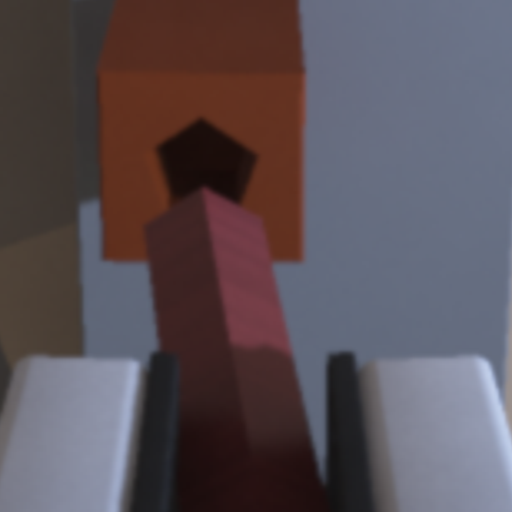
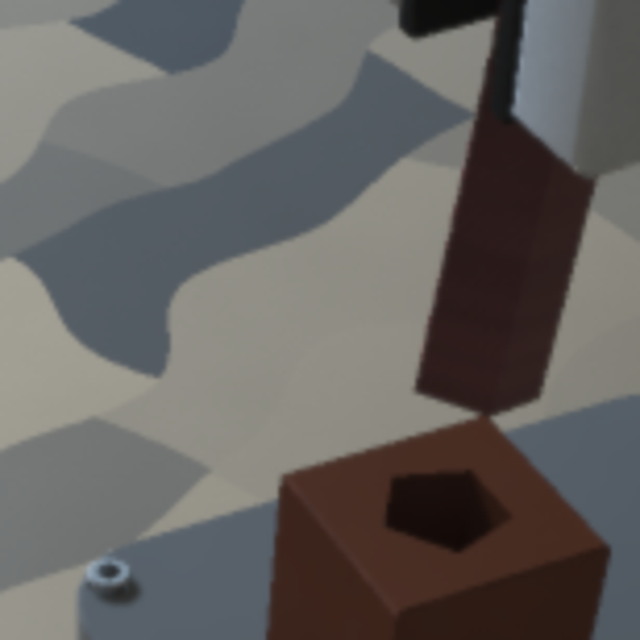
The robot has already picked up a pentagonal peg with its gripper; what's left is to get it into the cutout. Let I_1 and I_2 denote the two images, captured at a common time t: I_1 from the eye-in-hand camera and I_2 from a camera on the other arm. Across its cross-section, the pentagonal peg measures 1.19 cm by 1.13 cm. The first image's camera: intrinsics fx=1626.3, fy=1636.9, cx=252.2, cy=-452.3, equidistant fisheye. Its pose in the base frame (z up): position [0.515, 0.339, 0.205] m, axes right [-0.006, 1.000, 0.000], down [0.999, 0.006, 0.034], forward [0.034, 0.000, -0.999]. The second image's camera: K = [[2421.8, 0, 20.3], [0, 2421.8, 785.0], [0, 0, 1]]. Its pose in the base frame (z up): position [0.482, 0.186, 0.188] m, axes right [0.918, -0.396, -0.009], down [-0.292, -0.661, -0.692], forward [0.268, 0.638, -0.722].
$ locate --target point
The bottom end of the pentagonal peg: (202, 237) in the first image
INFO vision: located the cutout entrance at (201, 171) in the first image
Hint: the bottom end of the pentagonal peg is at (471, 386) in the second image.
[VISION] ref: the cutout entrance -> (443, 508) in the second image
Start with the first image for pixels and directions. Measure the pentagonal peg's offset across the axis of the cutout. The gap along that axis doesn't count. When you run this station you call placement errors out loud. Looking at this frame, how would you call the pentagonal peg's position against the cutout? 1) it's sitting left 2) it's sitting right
2
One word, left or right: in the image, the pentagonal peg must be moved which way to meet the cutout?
left
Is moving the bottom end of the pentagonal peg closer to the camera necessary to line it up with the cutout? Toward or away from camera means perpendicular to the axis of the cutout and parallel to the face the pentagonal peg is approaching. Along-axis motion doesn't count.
Yes
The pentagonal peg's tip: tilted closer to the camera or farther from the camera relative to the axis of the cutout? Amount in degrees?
10 degrees closer
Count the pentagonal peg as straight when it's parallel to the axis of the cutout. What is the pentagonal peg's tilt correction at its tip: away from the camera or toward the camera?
The tip needs 10° away from the camera.
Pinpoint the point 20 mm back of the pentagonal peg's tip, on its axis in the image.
(224, 364)
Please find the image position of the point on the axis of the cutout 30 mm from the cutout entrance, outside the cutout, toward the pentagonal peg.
(191, 301)
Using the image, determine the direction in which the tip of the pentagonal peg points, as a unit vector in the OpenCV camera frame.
[-0.13, -0.22, 0.97]
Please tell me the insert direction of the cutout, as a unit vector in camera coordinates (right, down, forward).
[0.00, -0.03, 1.00]
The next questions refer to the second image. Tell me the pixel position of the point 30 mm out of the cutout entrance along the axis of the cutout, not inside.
(484, 237)
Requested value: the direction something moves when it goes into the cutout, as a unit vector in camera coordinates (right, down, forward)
[0.01, 0.69, 0.72]
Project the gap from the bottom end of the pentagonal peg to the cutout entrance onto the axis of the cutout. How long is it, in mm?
13.5 mm
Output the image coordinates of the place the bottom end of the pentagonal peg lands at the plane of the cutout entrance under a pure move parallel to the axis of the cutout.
(453, 501)
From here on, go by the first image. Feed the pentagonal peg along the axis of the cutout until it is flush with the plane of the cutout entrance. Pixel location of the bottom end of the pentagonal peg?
(206, 183)
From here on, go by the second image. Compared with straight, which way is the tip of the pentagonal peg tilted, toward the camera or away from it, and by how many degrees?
Toward the camera, 12°
